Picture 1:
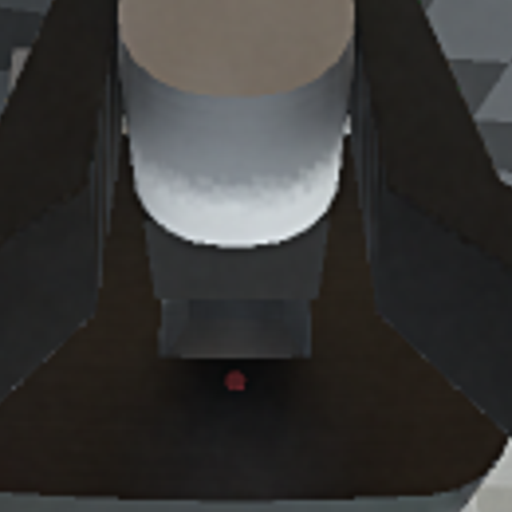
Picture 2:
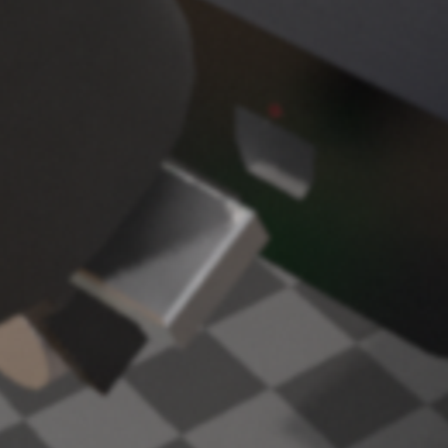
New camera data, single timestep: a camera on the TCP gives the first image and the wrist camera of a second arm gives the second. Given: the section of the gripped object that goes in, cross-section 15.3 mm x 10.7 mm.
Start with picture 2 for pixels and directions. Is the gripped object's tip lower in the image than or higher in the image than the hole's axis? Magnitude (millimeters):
0 mm
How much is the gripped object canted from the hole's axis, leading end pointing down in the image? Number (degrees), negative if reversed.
0
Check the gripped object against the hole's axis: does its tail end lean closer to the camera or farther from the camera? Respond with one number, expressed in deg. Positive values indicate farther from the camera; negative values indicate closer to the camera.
0
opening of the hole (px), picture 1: [235, 310]
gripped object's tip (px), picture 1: [236, 250]
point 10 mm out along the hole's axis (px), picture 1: [235, 274]
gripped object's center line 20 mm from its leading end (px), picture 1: [236, 153]
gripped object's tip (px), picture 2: [204, 202]
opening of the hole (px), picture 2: [274, 155]
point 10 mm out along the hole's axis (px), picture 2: [231, 184]
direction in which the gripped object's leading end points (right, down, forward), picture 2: [0.66, -0.54, 0.52]
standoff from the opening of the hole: 16 mm
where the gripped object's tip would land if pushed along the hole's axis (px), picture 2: [274, 154]
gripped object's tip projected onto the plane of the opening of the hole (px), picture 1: [236, 310]
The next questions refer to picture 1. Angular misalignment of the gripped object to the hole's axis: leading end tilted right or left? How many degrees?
0 degrees
